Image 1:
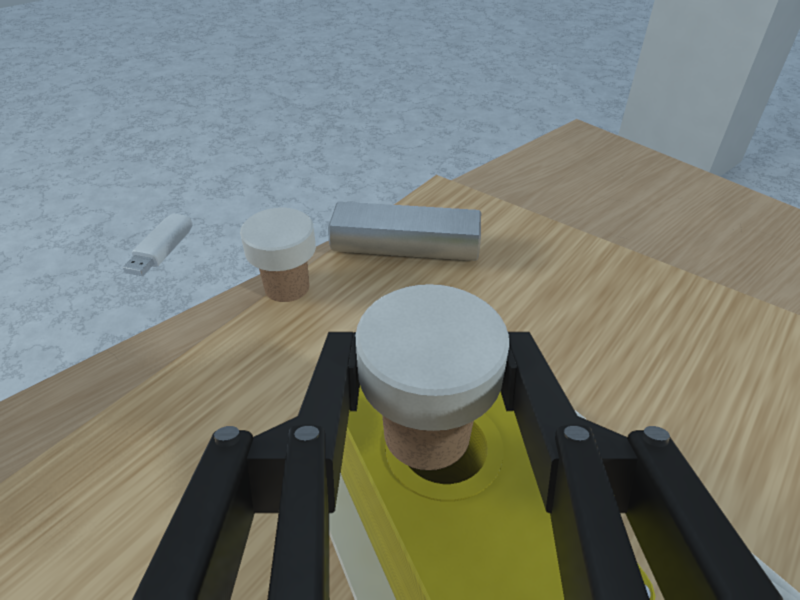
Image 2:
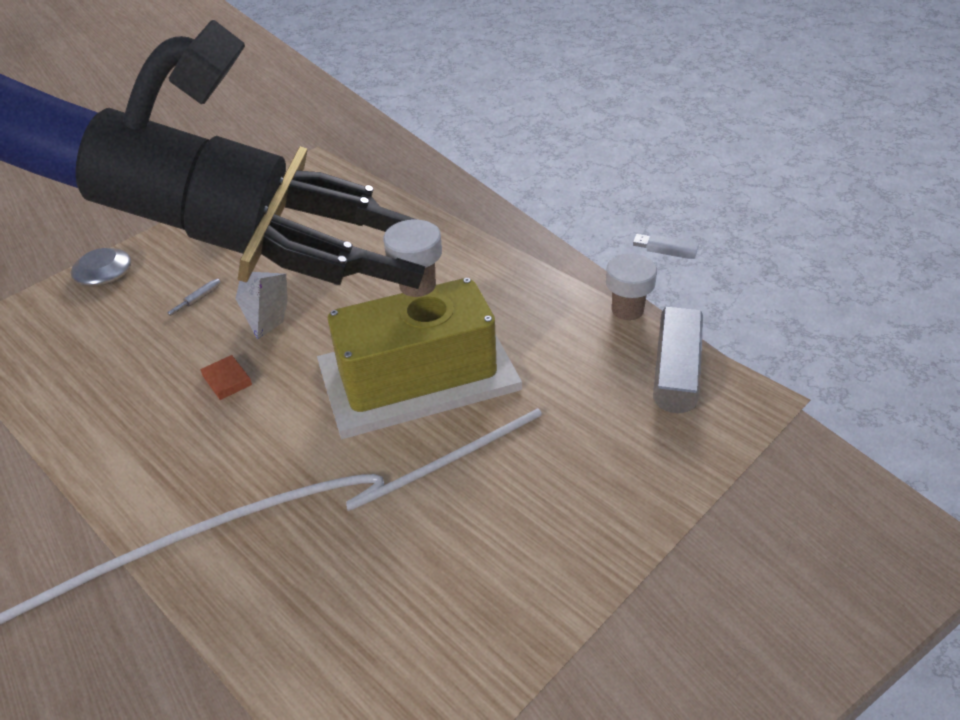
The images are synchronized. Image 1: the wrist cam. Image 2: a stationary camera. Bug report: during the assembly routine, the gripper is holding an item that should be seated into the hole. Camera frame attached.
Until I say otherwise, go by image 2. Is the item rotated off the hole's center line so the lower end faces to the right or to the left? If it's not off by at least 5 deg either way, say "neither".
neither
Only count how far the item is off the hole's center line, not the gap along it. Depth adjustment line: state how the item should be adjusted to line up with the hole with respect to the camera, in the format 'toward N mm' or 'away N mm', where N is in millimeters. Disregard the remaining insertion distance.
toward 7 mm
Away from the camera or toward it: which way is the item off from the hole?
away
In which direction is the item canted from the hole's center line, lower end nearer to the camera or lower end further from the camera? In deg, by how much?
0 deg
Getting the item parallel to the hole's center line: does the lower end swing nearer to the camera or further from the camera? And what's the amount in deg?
0 deg
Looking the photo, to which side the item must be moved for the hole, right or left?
Right
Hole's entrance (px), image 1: (444, 445)
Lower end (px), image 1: (426, 431)
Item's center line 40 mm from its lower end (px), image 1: (432, 335)
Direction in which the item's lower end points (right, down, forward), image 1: [0.00, 0.74, 0.67]
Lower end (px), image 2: (417, 285)
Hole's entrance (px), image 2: (426, 309)
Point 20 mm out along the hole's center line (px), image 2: (424, 286)
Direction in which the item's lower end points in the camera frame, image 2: [0.05, 0.73, 0.68]
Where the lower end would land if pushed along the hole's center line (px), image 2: (419, 303)
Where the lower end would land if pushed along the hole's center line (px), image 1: (425, 461)
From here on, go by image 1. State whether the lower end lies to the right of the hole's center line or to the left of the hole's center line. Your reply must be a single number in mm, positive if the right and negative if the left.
-5
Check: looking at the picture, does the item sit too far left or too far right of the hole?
Too far left
